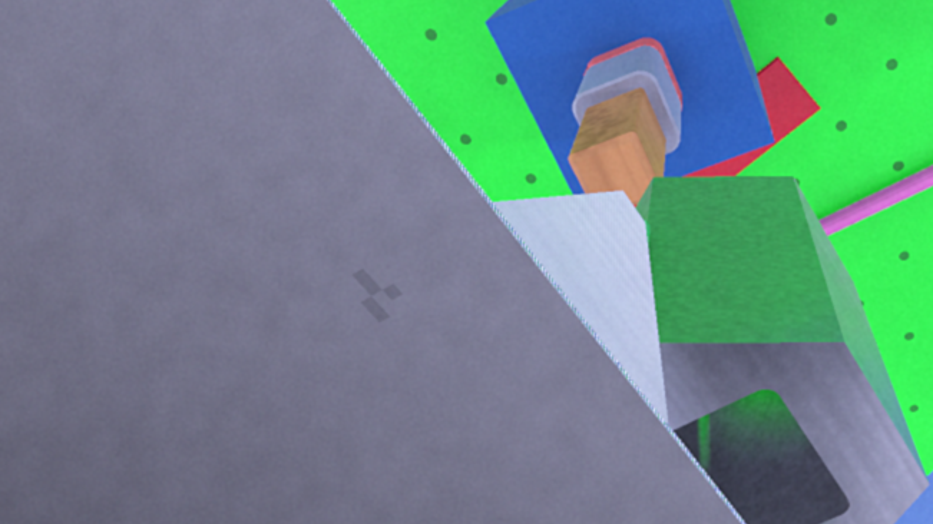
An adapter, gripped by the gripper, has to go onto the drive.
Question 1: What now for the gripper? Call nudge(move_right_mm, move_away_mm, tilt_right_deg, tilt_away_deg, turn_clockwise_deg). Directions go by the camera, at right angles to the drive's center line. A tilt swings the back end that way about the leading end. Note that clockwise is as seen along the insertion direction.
nudge(-15.2, 10.9, 1, 2, 9)
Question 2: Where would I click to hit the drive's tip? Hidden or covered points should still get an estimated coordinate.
[615, 178]
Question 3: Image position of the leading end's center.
[722, 281]
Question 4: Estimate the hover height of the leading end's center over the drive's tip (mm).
50.2 mm
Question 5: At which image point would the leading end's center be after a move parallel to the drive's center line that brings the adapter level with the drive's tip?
[710, 125]
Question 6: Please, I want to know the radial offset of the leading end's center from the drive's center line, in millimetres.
18.7 mm
